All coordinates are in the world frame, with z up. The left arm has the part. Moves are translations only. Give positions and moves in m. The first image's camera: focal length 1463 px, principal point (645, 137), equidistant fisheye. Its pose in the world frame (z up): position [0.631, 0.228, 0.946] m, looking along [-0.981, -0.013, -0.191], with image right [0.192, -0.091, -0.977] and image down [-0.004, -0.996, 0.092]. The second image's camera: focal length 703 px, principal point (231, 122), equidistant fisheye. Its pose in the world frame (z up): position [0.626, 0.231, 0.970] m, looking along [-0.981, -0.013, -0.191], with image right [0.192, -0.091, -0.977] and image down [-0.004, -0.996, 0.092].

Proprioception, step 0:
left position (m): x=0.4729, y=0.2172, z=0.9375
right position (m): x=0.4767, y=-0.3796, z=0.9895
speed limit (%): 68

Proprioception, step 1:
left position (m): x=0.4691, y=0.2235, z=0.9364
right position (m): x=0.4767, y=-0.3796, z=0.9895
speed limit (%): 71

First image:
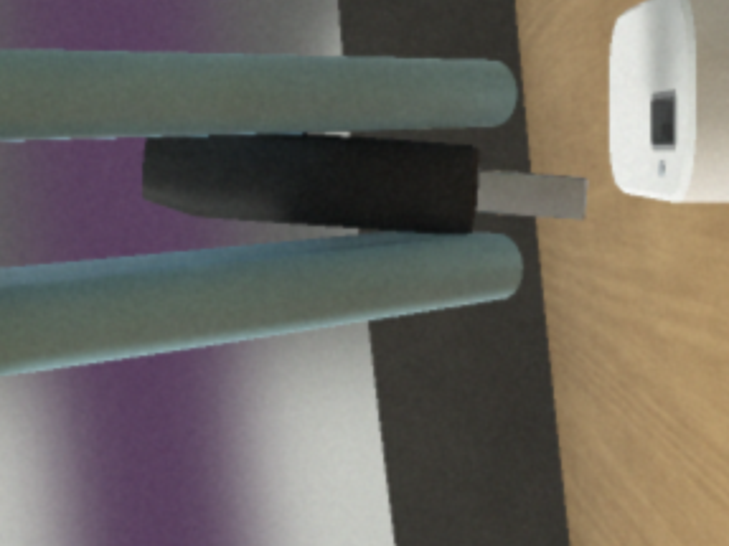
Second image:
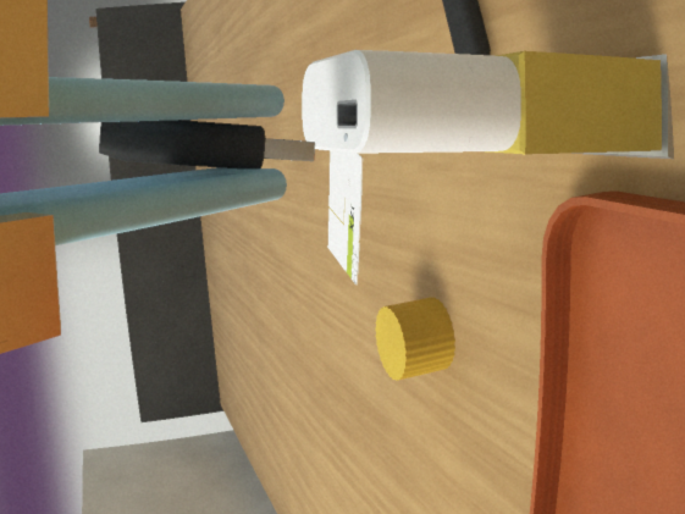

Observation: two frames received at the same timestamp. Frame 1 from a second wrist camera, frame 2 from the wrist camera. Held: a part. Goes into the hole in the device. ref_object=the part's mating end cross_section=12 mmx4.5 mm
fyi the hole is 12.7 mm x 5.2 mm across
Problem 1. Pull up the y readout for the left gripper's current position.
0.2235 m
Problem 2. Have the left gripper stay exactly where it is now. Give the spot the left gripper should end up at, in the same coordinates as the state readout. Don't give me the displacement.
x=0.4691, y=0.2235, z=0.9364
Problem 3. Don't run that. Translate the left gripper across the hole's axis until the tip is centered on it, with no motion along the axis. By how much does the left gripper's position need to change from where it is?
x=0.0010, y=0.0085, z=-0.0008
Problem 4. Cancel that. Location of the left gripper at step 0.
x=0.4729, y=0.2172, z=0.9375
